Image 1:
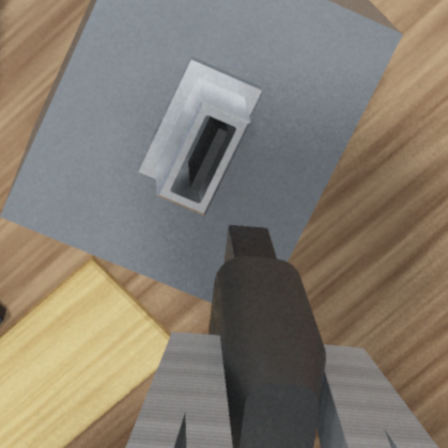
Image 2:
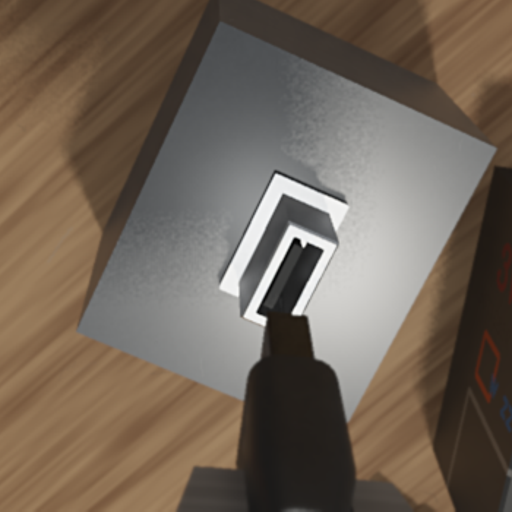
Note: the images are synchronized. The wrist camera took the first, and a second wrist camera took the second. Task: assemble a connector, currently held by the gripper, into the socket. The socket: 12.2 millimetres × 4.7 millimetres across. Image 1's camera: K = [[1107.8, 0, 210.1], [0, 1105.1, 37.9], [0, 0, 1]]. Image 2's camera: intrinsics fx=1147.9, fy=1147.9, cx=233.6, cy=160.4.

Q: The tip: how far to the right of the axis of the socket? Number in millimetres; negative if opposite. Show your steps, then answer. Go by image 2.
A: Tip at (280, 363), socket at (289, 281)
Gap along the axis ≈ 30.9 mm
Pushed straight in, it lands at (266, 259)
Its miss has a component of 19.8 px to the left
Scale that way ≈ 7.53 px/mm
Offset = 19.8 / 7.53 = 2.6 mm
=> -2.6

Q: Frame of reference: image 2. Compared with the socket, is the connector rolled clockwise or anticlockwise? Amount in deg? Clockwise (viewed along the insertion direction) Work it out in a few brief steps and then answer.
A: Across its tip, its midline runs from (259, 361) to (301, 365)
Matched to the socket, that would run from (261, 355) to (299, 371)
So it's rolled about 18° anticlockwise
=> anticlockwise, 18°

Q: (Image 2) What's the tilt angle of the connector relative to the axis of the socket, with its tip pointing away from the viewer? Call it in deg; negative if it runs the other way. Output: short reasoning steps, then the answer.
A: If it were straight, the connector would be seen about 26° from end-on
It's seen about 28° from end-on
Its rear end leans 28 - 26 = 2° away from the viewer, so its tip points toward the viewer
=> -2

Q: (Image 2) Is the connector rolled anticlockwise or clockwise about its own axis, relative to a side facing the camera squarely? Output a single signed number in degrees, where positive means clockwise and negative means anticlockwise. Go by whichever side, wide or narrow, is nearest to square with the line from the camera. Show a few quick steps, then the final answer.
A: Across its tip, its midline runs from (259, 361) to (301, 365)
Square to the camera, that would run from (259, 365) to (301, 361)
So it's rolled about 13° clockwise
=> 13

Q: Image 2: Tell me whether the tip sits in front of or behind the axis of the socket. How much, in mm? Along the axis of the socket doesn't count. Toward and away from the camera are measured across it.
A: in front, 3.6 mm

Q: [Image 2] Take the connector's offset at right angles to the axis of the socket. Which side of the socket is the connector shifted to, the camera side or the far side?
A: The camera side, 3.6 mm.
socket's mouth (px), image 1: (203, 159)
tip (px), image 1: (242, 276)
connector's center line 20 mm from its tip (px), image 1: (260, 361)
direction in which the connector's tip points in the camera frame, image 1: [-0.06, -0.19, 0.98]
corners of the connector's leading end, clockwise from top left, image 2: (266, 309), (308, 314), (294, 414), (252, 410)
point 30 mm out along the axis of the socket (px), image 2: (308, 385)
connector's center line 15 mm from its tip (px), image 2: (288, 438)
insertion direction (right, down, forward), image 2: [-0.02, -0.27, 0.96]
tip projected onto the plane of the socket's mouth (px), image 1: (226, 180)
